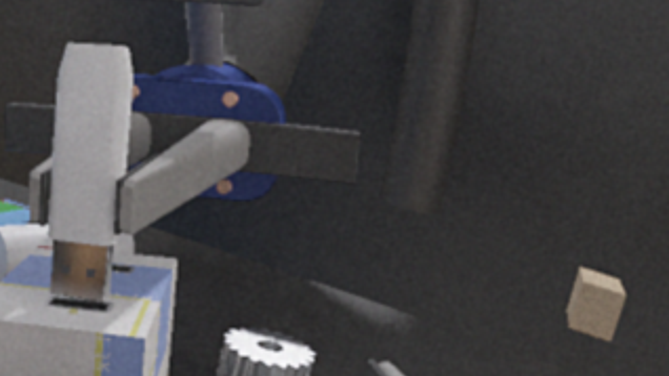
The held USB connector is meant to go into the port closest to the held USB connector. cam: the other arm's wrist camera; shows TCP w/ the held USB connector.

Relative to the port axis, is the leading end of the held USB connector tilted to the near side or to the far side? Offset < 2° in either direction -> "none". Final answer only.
near side
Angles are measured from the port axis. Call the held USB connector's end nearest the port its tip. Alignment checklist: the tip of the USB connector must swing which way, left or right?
right
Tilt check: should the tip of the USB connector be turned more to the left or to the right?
right
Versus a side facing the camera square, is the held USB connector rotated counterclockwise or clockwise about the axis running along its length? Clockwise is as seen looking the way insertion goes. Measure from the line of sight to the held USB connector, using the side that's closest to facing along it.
clockwise
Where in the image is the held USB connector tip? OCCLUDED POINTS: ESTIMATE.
(79, 295)
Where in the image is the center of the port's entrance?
(79, 304)
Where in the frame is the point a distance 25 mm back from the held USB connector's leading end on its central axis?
(88, 176)
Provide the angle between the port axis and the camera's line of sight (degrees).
70
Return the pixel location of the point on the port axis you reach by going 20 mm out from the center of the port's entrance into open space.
(82, 210)
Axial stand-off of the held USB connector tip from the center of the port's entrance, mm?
1.4 mm
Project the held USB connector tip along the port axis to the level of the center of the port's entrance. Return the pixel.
(79, 302)
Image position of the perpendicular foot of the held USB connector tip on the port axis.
(79, 297)
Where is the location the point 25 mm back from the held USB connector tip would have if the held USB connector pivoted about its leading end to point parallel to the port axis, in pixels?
(84, 178)
